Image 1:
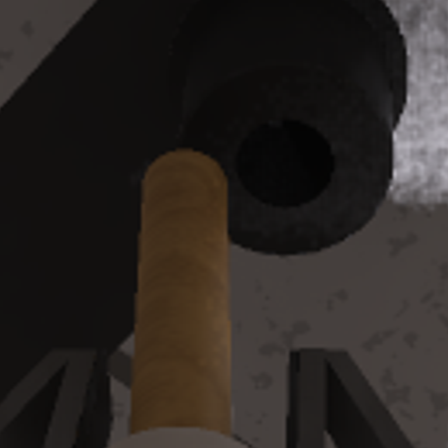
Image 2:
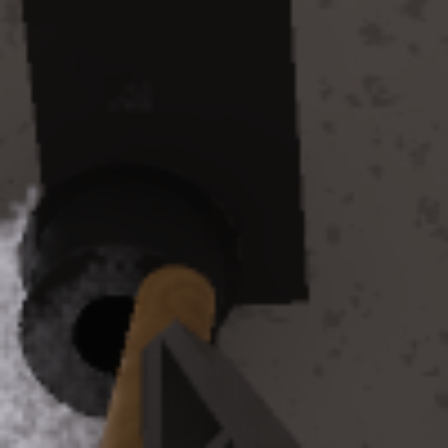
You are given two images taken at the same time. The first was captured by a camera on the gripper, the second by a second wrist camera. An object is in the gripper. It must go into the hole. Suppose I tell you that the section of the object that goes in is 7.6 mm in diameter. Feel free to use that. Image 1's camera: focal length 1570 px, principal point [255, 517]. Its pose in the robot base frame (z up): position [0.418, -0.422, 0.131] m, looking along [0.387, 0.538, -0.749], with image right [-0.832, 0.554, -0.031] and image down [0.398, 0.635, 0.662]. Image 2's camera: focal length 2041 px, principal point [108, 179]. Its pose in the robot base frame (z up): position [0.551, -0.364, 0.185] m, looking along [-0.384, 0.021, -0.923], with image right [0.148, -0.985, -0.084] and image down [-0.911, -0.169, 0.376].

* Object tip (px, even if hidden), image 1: [185, 182]
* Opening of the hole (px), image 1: [285, 164]
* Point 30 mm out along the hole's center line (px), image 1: [278, 355]
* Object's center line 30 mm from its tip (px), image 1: [181, 384]
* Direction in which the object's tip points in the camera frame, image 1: [-0.02, -0.67, 0.74]
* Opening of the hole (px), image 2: [117, 335]
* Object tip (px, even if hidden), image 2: [177, 296]
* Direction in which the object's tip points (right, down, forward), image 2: [0.13, -0.40, 0.91]
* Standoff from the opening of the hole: 4.0 mm
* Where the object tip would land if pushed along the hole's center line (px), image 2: [179, 279]
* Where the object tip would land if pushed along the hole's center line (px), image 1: [188, 160]

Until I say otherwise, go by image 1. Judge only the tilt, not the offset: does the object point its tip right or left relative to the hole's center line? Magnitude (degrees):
Left, 3°

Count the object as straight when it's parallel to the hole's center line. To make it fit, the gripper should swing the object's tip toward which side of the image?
Right

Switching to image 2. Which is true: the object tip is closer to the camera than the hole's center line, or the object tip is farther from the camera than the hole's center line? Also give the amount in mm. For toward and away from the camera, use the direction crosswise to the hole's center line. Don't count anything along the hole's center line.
Closer, 7.2 mm

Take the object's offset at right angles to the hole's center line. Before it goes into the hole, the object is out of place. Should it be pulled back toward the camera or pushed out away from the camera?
Pushed out
